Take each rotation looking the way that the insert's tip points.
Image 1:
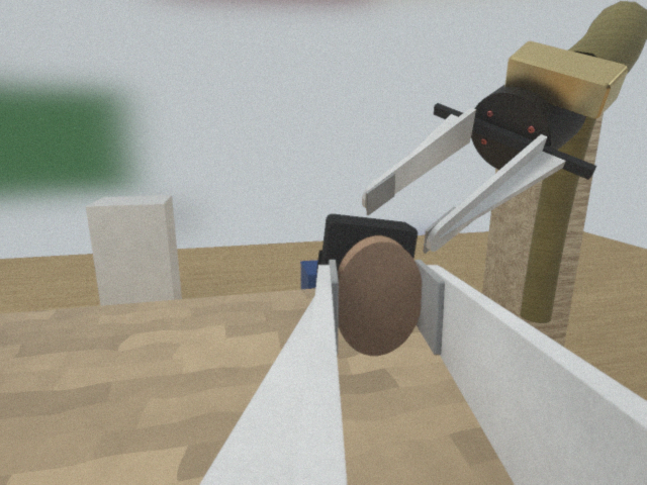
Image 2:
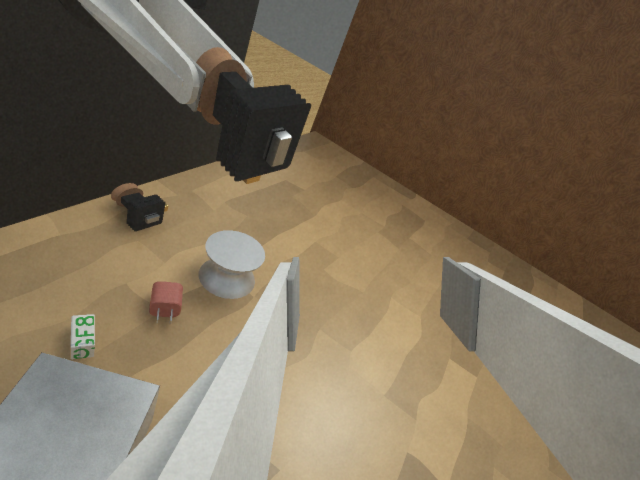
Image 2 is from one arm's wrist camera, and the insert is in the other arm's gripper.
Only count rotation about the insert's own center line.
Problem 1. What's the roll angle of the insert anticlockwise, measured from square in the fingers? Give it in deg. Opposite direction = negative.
-7
